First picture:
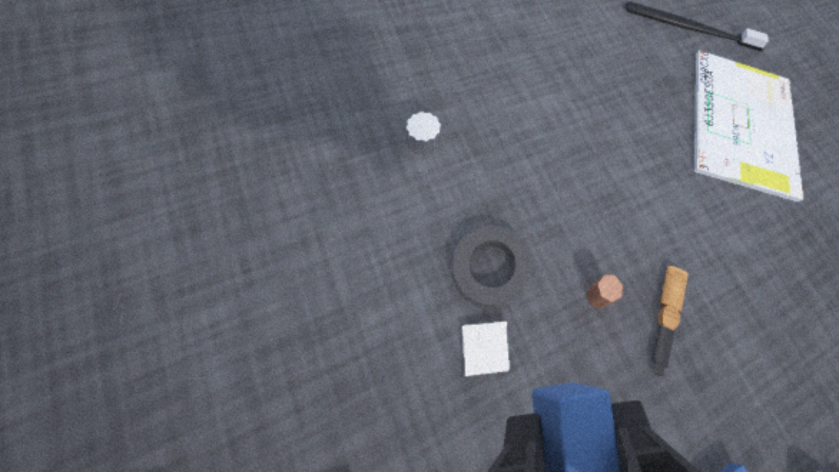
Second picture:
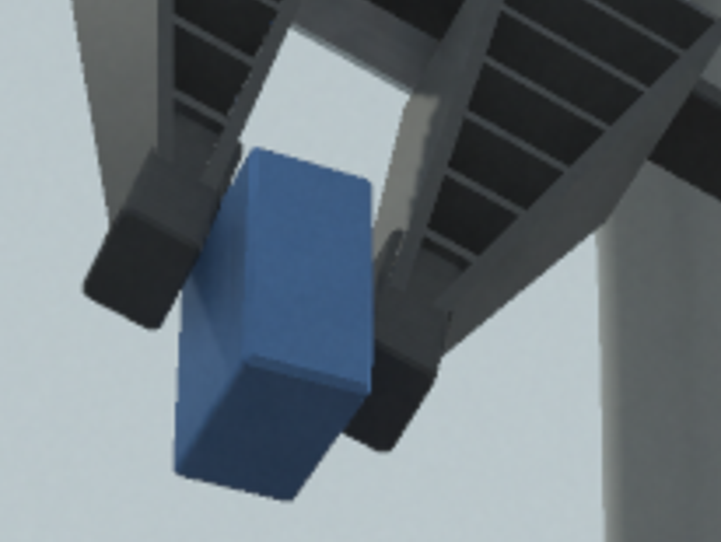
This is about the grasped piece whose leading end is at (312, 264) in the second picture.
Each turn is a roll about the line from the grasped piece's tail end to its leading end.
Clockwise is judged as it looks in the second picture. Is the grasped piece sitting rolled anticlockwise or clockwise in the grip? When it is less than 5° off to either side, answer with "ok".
Anticlockwise
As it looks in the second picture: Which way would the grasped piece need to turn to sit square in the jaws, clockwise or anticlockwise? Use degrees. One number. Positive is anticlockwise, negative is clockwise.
-17
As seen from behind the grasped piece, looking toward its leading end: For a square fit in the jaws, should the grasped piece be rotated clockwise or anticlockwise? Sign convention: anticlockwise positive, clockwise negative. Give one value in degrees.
17
